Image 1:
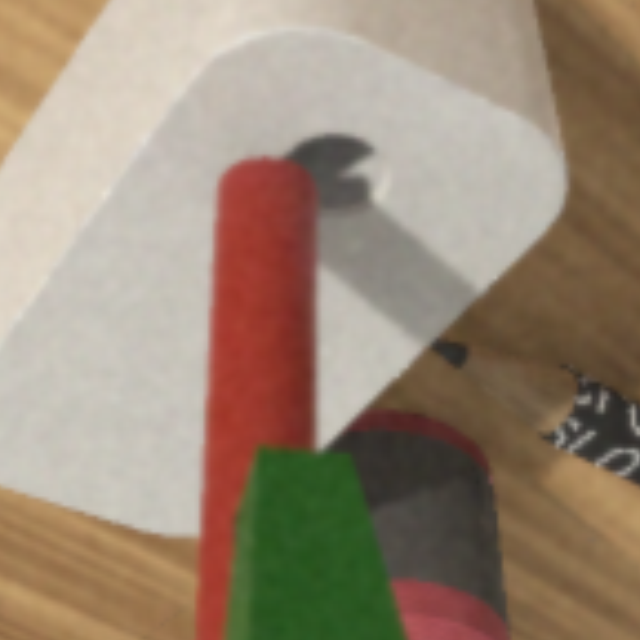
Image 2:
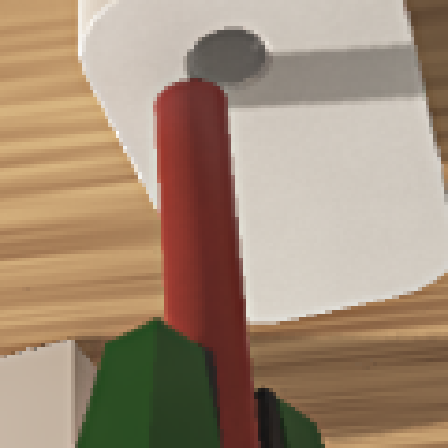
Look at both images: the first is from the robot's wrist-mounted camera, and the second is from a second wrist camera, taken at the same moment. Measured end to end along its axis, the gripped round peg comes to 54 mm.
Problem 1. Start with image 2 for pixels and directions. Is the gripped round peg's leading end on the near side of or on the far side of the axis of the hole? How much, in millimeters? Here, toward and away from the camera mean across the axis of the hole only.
3 mm to the far side

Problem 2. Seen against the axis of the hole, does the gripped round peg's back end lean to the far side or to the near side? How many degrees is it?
2° to the far side

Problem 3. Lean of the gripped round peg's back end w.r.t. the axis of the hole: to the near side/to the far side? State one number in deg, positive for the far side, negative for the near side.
2

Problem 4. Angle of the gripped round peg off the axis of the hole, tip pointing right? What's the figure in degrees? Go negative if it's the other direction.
1

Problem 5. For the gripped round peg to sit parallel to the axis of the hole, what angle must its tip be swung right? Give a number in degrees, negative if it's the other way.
-1

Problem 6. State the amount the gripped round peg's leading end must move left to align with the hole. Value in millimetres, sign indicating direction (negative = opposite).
-5
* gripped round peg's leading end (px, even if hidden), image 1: x=266, y=187
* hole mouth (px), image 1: x=333, y=177
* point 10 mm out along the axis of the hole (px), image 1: x=338, y=263
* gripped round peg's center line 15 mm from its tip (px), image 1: x=263, y=325
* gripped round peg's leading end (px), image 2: x=190, y=100
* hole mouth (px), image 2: x=228, y=61
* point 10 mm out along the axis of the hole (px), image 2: x=235, y=129
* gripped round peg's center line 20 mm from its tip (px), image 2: x=200, y=247
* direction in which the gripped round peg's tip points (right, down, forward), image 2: [0.00, -0.87, 0.49]
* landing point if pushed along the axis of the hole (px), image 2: x=188, y=86
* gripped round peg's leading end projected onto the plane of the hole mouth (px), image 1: x=266, y=170

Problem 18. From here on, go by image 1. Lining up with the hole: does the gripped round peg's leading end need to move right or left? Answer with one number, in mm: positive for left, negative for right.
-5
